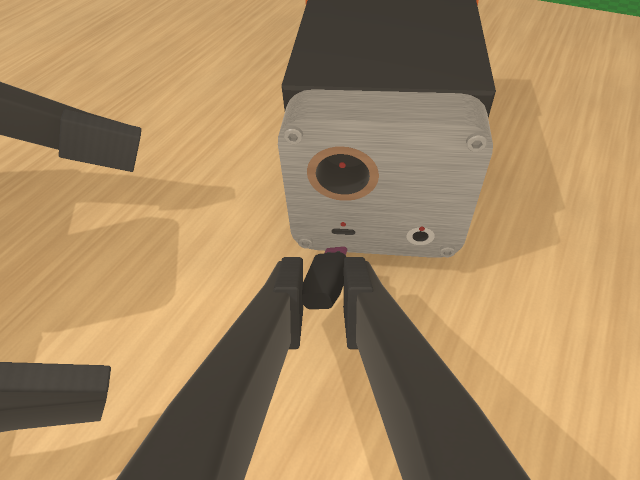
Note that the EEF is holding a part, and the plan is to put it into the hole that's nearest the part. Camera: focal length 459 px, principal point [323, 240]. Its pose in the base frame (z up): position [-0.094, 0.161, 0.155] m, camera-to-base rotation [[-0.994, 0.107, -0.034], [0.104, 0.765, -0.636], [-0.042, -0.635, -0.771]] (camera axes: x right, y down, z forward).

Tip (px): [336, 249]
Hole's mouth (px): [343, 231]
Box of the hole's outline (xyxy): [331, 228, 355, 235]
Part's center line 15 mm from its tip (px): [326, 276]
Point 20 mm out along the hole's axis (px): [338, 275]
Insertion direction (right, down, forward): [0.11, -0.77, 0.63]
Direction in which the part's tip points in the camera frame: [0.25, -0.58, 0.78]
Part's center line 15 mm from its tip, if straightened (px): [332, 284]
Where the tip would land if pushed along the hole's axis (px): [339, 229]
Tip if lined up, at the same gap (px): [341, 252]
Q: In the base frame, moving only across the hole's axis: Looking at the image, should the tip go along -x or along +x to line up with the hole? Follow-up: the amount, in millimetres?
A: -x, 1.5 mm
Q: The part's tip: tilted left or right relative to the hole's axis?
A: Right
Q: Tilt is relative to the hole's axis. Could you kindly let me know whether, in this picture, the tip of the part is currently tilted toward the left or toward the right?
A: The tip is tilted toward the right.
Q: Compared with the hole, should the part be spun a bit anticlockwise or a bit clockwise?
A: clockwise
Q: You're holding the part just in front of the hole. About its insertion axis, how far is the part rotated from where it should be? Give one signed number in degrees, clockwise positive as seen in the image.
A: -17.5°
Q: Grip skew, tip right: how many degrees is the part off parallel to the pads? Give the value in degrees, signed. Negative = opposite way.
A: 14.5
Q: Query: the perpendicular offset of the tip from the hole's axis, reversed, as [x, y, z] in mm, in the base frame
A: [-1.5, 0.3, -1.5]
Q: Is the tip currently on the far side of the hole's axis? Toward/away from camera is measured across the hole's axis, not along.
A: No
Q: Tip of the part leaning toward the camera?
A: No
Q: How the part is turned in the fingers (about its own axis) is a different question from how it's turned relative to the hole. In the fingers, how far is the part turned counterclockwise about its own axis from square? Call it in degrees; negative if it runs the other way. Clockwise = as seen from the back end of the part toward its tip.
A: 17.4
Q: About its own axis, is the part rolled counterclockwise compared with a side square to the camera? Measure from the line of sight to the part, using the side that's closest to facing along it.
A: Yes
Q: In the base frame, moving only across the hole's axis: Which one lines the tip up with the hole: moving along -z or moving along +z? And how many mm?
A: -z, 1.5 mm
